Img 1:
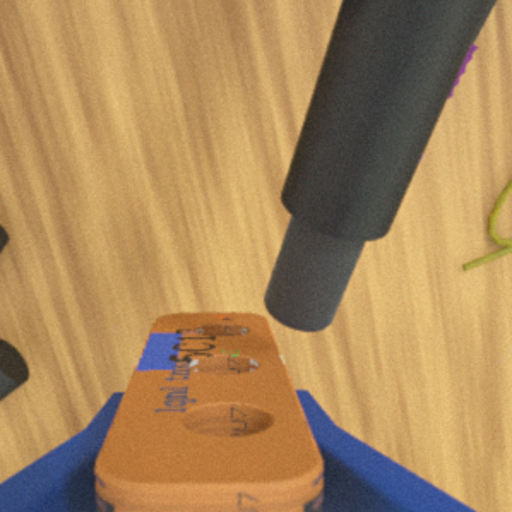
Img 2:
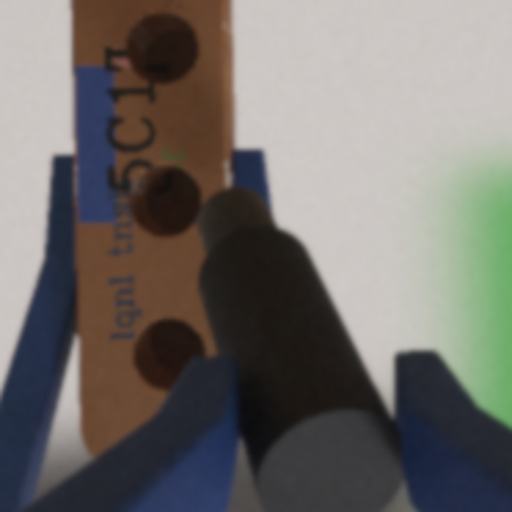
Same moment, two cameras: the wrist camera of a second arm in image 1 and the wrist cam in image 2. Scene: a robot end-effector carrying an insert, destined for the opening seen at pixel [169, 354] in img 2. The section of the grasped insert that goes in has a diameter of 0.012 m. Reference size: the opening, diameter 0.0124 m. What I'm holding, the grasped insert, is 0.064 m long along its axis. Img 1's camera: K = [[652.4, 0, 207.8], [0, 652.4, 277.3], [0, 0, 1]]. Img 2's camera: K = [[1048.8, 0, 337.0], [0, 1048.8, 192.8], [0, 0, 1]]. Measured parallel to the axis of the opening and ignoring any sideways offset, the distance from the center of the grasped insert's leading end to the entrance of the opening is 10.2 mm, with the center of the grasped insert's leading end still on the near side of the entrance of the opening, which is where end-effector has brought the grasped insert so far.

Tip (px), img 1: (297, 309)
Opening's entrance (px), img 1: (227, 418)
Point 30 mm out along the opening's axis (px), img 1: (225, 193)
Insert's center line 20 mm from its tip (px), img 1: (336, 206)
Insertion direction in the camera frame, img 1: [0.01, 0.99, 0.15]
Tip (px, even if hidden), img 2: (233, 219)
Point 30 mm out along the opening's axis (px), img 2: (140, 383)
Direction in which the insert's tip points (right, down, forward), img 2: [-0.26, -0.42, 0.87]
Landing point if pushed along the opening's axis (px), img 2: (238, 218)
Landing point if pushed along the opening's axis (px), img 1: (297, 368)
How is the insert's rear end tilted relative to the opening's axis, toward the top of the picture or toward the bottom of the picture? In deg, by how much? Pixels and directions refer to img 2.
25.5° down
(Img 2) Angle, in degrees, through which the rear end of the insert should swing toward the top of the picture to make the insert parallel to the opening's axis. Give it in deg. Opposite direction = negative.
25.5
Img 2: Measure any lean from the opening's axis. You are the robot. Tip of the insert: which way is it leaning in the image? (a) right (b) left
b
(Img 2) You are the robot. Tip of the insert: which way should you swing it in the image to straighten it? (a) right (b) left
a
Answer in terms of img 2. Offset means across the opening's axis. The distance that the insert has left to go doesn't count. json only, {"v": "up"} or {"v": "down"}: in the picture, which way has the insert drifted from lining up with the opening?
{"v": "up"}
